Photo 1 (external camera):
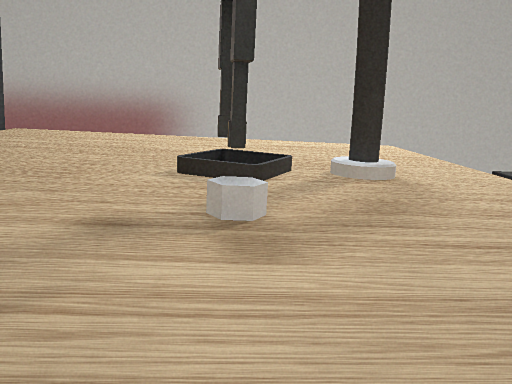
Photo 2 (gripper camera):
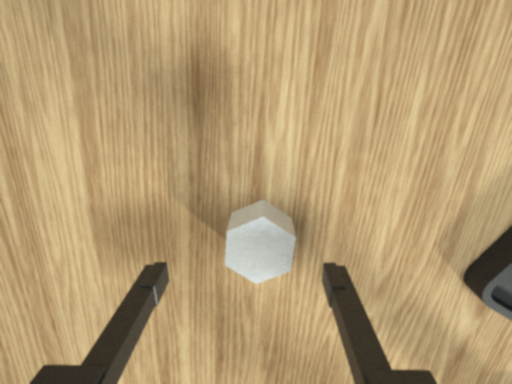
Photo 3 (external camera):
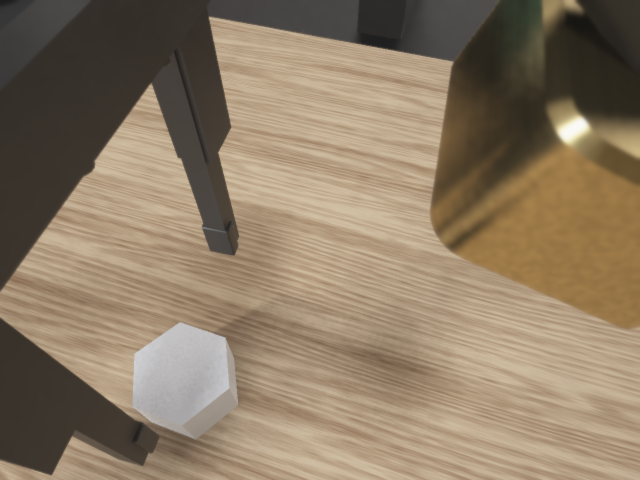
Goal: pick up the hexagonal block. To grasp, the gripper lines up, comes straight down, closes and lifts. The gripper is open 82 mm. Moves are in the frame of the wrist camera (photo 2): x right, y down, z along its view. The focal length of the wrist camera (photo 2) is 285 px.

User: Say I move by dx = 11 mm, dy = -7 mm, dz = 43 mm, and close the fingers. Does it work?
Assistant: Yes

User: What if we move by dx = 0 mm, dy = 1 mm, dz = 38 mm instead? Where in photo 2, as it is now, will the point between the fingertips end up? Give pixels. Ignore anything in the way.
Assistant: (247, 256)

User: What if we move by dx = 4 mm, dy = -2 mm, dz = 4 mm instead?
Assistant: (252, 266)

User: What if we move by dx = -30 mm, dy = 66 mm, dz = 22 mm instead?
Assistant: (197, 370)
